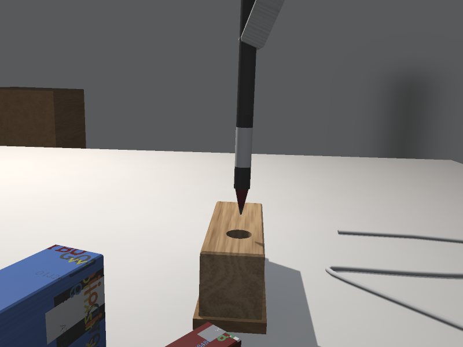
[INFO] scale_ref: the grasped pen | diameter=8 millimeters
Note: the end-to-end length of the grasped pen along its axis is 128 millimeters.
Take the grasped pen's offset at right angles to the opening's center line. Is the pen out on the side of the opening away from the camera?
No

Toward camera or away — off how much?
3.1 mm toward the camera.
